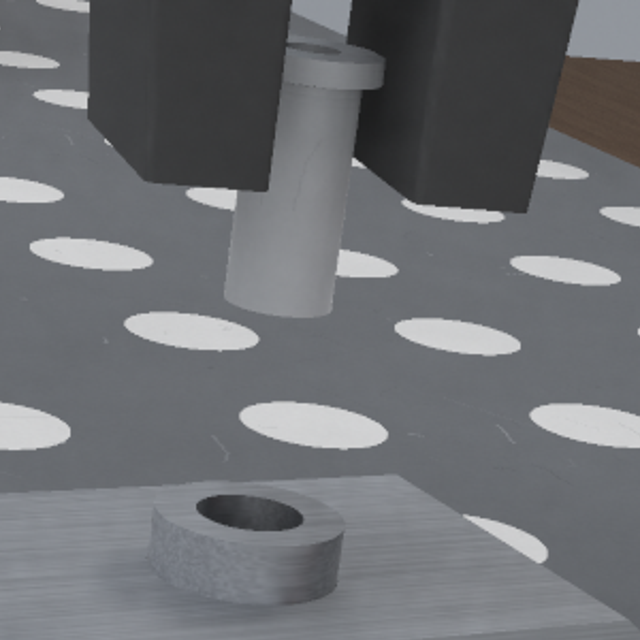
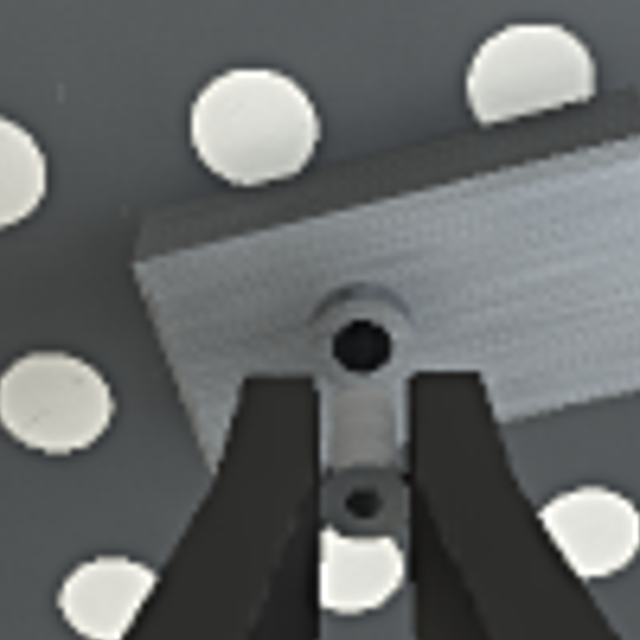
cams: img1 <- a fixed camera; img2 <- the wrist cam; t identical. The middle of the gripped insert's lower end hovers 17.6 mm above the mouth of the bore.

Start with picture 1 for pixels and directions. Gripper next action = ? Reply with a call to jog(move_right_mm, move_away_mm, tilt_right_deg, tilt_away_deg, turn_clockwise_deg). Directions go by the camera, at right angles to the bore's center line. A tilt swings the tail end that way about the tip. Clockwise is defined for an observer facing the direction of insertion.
jog(0.0, 0.0, 0, 0, 0)
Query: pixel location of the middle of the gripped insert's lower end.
(277, 302)
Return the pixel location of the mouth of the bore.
(249, 512)
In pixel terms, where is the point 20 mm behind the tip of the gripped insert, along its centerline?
(311, 50)
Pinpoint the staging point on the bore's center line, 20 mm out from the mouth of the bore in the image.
(281, 273)
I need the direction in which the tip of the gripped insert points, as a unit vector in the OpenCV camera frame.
[-0.15, 0.94, 0.30]
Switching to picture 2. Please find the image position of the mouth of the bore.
(362, 347)
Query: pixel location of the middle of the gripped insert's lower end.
(363, 413)
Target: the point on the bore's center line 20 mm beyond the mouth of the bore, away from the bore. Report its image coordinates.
(363, 423)
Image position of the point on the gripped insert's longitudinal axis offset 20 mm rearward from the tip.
(364, 502)
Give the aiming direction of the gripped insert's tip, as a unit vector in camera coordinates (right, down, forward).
[-0.02, -0.45, 0.89]
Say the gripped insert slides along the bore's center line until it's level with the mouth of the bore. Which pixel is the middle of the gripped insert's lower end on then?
(362, 347)
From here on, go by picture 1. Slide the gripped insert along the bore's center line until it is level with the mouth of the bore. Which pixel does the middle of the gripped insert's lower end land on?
(249, 512)
